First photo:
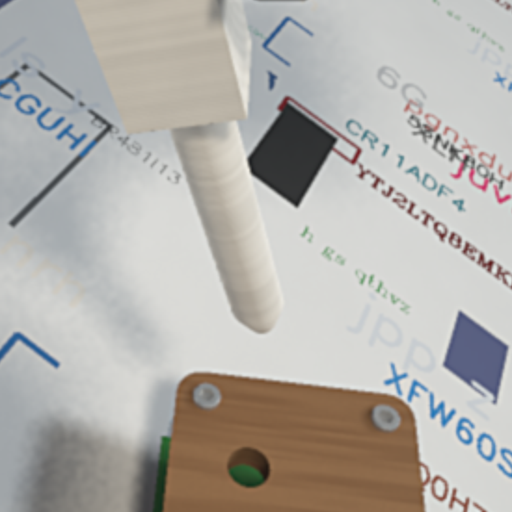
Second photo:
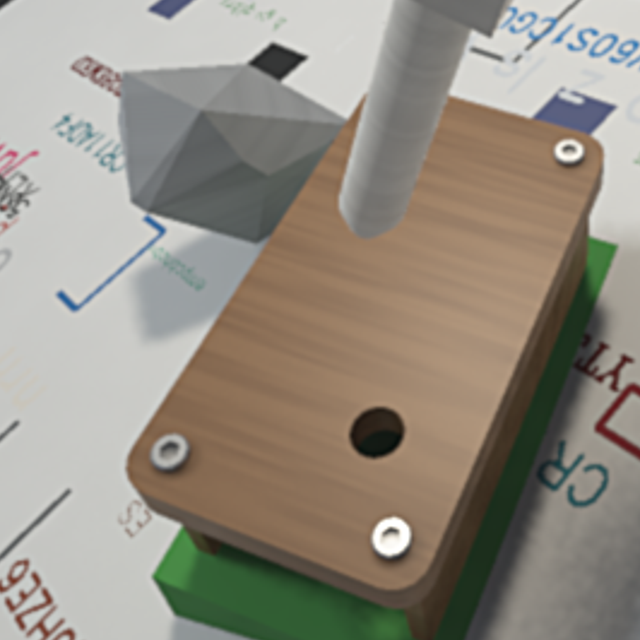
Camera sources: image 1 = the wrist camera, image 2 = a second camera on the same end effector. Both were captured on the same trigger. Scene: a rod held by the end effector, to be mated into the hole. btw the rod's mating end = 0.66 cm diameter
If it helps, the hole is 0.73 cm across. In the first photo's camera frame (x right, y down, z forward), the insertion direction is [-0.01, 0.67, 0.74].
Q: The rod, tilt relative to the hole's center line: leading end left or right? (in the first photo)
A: right

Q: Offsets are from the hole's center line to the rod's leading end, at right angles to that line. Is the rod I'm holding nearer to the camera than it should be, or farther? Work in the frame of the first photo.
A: It's nearer than it should be.

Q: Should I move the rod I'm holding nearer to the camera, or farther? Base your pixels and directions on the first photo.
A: I should move it farther.

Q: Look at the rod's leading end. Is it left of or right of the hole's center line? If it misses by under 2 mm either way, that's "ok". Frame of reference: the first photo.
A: left

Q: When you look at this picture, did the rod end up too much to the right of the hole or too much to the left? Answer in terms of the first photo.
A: left
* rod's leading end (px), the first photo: [262, 322]
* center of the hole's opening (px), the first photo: [248, 467]
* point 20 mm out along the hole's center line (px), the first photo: [264, 408]
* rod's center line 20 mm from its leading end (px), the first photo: [231, 220]
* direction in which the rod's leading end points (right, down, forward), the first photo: [0.29, 0.66, 0.69]
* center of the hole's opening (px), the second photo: [377, 432]
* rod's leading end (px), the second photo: [366, 223]
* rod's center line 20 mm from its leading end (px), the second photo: [402, 109]
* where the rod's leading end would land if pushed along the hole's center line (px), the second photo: [407, 426]
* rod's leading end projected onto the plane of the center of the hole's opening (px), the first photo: [228, 476]

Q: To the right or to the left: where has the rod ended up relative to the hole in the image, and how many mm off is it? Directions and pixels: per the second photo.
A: To the right, 3.9 mm

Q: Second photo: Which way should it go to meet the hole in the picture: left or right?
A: Left
